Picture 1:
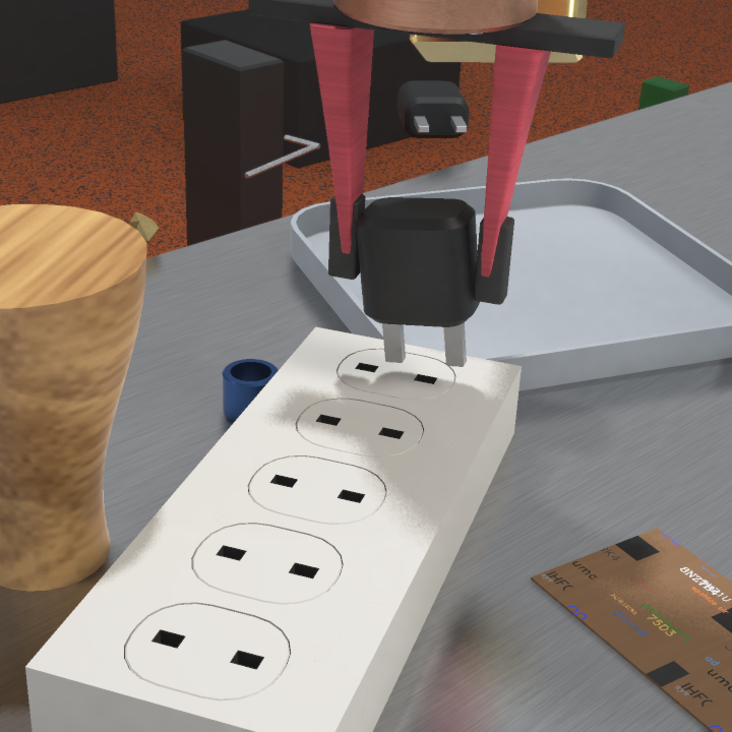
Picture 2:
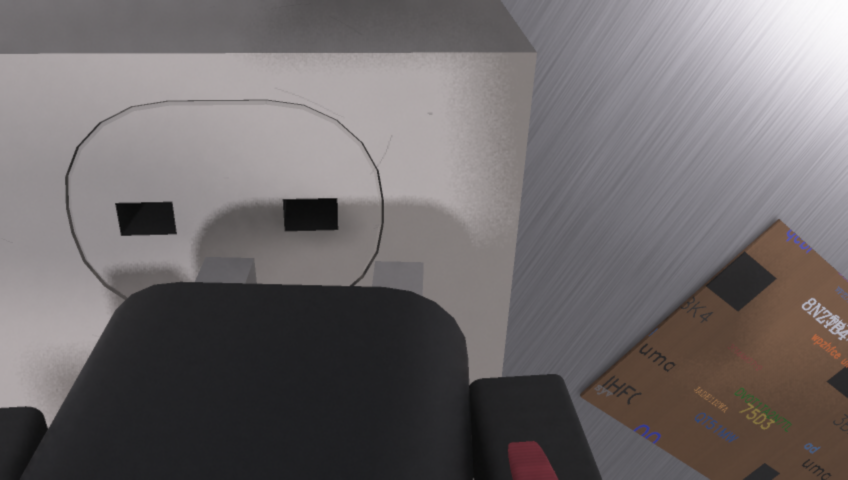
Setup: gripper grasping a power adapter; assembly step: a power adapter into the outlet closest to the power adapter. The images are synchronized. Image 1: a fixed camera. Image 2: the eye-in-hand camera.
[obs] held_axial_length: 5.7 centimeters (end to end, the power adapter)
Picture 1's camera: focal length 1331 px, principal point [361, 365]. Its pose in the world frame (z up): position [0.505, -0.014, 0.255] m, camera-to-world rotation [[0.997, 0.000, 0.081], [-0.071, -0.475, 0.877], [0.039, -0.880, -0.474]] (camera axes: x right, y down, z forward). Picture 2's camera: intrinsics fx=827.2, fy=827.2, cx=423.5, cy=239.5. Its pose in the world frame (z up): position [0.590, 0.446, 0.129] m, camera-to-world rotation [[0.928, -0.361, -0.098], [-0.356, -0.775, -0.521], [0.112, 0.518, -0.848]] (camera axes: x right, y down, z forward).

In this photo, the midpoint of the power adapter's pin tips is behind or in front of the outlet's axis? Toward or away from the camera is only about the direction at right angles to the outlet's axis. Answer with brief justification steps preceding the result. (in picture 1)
Picture 1: tip at [425, 362], outlet at [396, 373]
Picture 2: tip at [315, 270], outlet at [229, 216]
Let g be the gap along the axis, d the offset away from picture 1's camera, and s the offset to the right in picture 1
s ≈ 10.2 mm
In picture 1 it looks 4.3 mm out along the axis: 0.88 g + 0.48 d - 0.01 s = 4.3
In picture 2 it looks 5.0 mm out along the axis: 0.5 g - 0.76 d - 0.41 s = 5.0
Solving: g = 8.5 mm, d = -6.5 mm
=> In front
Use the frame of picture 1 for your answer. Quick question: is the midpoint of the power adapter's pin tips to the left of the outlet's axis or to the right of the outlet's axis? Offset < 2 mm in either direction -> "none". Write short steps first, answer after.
Tip at [425, 362], outlet at [396, 373]
Gap along the axis ≈ 8.5 mm
Pushed straight in, it lands at [424, 383]
Its miss has a component of 28.8 px to the right
Scale that way ≈ 2.83 px/mm
Offset = 28.8 / 2.83 = 10.2 mm
=> Right
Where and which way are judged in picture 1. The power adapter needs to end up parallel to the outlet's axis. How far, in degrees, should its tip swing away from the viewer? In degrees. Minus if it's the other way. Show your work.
If it were straight, the power adapter would be seen about 62° from end-on
It's seen about 64° from end-on
Its back end leans 64 - 62 = 2° away from the viewer, so its tip points toward the viewer
=> 2
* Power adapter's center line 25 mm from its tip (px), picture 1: [421, 296]
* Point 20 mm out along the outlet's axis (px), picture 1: [399, 323]
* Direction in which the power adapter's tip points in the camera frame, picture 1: [0.09, 0.89, 0.44]
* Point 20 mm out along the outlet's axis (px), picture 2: [214, 302]
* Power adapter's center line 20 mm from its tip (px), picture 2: [292, 370]
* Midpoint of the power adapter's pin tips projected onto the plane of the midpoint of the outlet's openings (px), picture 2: [315, 236]
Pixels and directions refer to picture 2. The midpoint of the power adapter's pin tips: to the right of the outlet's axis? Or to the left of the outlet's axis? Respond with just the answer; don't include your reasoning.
Right
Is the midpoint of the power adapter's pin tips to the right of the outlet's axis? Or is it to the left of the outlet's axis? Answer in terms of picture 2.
Right
